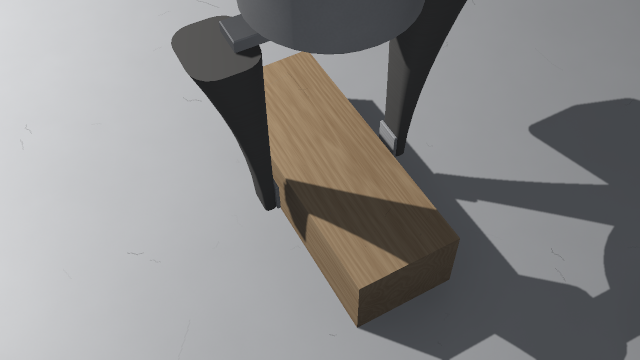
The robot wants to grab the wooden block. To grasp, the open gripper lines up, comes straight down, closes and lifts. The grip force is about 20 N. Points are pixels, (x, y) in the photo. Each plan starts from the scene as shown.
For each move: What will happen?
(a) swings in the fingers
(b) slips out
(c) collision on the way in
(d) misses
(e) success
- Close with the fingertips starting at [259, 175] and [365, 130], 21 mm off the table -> e
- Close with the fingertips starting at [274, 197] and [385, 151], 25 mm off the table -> e
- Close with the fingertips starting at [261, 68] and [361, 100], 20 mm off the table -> b
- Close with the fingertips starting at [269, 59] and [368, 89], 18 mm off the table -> b
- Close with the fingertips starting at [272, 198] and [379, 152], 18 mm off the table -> e
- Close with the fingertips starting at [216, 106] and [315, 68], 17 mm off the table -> e
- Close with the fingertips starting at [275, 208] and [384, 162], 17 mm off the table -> e
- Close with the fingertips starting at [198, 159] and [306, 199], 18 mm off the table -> c
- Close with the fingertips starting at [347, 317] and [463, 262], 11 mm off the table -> e
